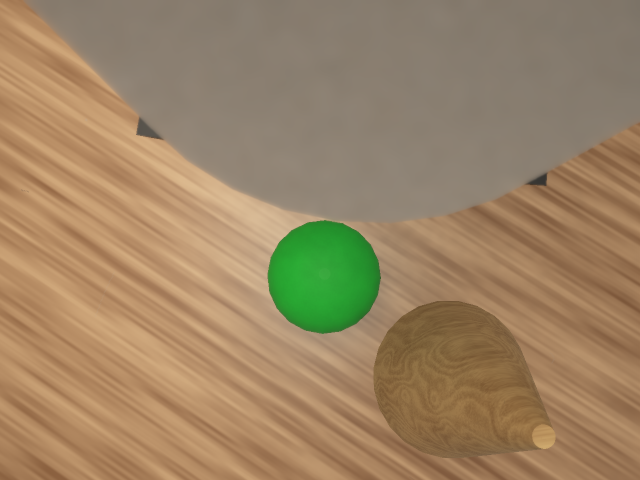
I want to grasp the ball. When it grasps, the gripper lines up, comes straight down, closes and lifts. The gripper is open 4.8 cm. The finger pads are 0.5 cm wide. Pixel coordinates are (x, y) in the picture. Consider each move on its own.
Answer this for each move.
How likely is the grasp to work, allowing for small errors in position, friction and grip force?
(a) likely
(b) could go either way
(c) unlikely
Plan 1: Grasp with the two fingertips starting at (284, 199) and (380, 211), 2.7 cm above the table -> c
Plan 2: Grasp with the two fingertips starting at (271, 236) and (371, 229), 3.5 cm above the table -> c
